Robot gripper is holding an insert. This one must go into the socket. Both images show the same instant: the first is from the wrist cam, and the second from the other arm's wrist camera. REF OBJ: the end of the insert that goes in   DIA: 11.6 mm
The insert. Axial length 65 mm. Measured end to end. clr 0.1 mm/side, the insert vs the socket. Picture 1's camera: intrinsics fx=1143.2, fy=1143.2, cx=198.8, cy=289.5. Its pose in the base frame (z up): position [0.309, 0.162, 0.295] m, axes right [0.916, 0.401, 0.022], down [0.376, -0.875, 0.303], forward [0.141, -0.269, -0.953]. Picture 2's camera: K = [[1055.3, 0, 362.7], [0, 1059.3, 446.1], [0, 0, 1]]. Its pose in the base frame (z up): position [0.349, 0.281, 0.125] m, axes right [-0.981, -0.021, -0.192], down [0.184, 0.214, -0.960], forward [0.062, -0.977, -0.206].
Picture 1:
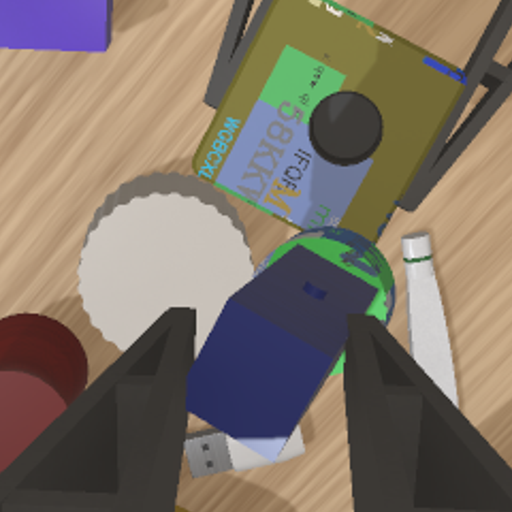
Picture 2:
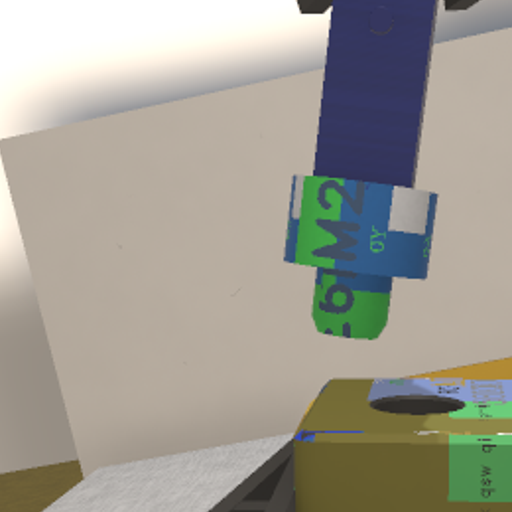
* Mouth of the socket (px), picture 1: (345, 128)
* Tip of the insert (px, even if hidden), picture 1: (338, 281)
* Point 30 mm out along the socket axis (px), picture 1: (342, 141)
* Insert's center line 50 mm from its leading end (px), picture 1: (277, 350)
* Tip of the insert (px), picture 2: (347, 334)
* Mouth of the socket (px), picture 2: (417, 404)
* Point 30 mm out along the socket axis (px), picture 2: (418, 169)
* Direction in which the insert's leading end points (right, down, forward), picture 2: [-0.12, 0.97, 0.20]
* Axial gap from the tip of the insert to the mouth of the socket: 5.9 mm
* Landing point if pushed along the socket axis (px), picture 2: (347, 373)
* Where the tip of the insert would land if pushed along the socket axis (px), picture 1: (339, 275)

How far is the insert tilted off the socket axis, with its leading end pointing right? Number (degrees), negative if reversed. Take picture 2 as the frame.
-7

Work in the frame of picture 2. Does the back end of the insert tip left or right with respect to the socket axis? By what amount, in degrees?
Right, 7 deg

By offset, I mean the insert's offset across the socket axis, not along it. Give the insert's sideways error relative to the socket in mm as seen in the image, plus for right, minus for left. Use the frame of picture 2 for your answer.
-9.9 mm

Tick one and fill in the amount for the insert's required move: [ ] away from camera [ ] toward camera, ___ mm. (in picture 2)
Toward camera, 23.6 mm

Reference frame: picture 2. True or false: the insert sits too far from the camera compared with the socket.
True

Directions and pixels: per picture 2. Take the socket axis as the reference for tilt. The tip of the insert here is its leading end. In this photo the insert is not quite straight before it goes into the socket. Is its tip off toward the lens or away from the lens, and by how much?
Toward the lens, 3°

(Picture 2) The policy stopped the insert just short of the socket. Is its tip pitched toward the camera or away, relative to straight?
Its tip is pitched toward the camera.
